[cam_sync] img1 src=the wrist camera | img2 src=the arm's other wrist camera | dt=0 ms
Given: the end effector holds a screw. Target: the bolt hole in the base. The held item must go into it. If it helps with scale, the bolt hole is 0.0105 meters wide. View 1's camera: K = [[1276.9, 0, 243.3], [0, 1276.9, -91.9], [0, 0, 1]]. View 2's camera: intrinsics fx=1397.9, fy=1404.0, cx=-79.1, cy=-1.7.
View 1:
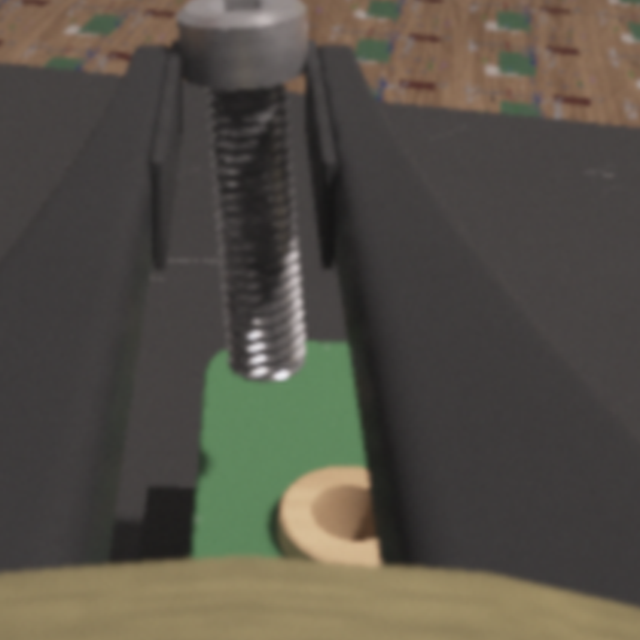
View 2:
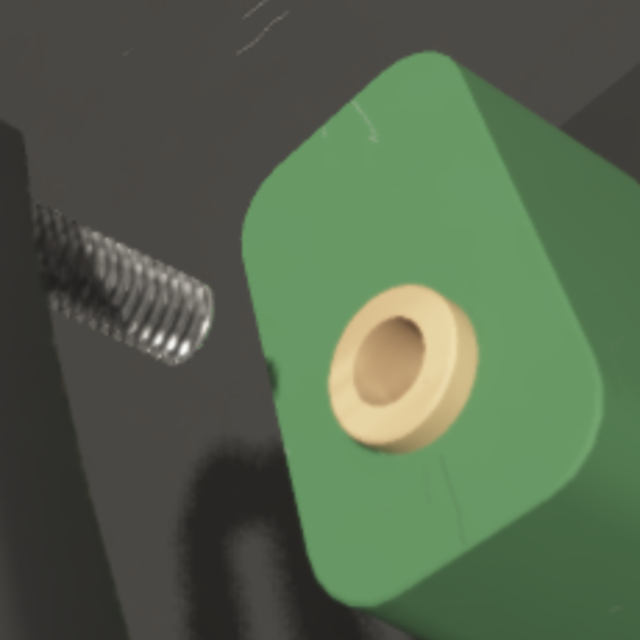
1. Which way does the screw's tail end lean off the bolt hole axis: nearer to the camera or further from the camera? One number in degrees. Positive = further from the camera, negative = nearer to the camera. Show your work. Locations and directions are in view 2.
Tip at (190, 325)
10 mm back along its center line: (115, 289)
If it were straight, that would be at (121, 288)
The difference has a component of 5.5 px further from the camera
At about 4.61 px/mm, that's 5.5 / 4.61 = 1.2 mm
Its tail end leans asin(1.2 / 10) = 7° that way, so its tip points nearer to the camera
Answer: 7

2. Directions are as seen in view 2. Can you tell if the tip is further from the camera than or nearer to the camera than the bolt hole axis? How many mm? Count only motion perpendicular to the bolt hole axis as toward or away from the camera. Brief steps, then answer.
View 2: tip at (190, 325), bolt hole at (388, 360)
View 1: tip at (266, 363), bolt hole at (352, 512)
Let g be the gap along the axis, d the offset away from view 2's camera, and s the offset downward in view 2
s ≈ 7.0 mm
In view 2 it looks 19.9 mm out along the axis: 0.77 g + 0.64 d - 0.02 s = 19.9
In view 1 it looks -11.9 mm across the axis (right is positive): -0.67 d - 0.74 s = -11.9
Solving: g = 17.7 mm, d = 10.0 mm
Answer: 10.0 mm further

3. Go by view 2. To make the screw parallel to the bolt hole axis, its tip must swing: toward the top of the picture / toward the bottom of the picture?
down

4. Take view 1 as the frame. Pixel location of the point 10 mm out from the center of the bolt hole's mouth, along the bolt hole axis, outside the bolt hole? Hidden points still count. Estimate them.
(357, 442)

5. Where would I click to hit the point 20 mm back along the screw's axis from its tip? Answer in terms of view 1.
(255, 211)

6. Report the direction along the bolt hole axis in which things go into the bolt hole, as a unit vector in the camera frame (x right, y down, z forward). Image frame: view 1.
[-0.04, 0.97, 0.22]

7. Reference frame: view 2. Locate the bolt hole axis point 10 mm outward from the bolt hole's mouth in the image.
(320, 323)

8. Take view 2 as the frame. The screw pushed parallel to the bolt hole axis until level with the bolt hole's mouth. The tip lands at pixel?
(308, 388)

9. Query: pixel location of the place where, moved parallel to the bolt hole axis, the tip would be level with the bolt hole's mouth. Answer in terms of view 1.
(261, 487)
